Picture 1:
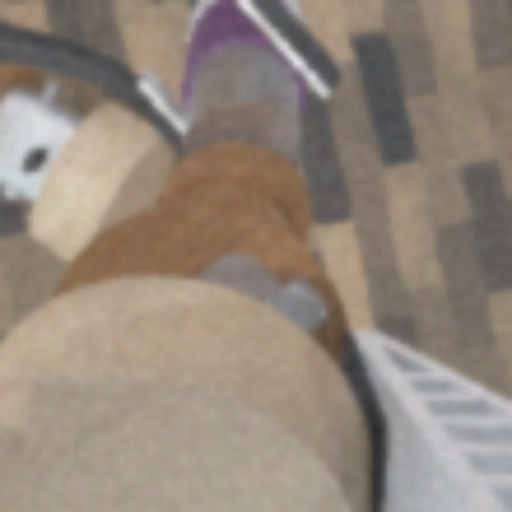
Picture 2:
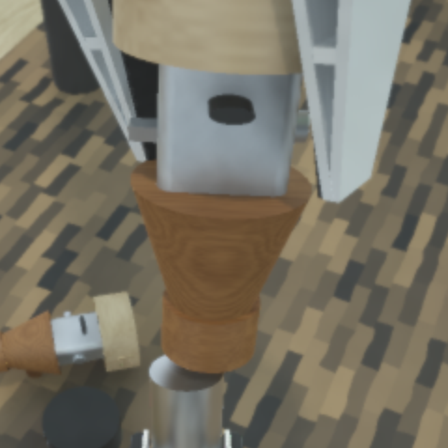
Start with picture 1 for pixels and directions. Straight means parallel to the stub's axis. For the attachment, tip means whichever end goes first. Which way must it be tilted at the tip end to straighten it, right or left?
left

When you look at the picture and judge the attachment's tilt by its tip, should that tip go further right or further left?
The tip should go further left.

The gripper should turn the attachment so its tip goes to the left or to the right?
So the tip goes to the left.

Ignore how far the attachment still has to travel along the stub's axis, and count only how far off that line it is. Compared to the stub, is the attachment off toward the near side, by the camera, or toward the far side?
Toward the far side, 6.8 mm.
